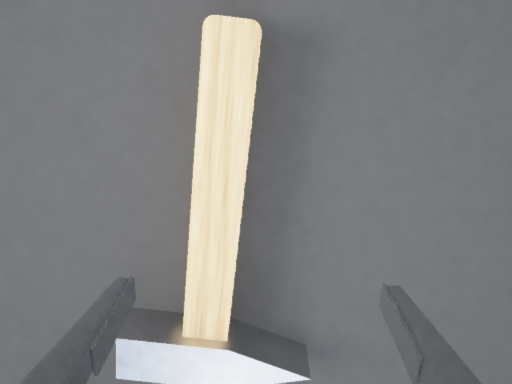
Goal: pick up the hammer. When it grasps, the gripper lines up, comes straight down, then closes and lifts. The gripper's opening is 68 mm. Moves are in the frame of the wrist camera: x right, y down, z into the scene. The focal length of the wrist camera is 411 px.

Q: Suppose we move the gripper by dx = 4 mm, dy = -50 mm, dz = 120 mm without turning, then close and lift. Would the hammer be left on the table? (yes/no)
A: yes

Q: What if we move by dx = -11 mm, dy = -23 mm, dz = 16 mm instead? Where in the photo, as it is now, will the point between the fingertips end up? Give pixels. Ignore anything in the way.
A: [223, 206]
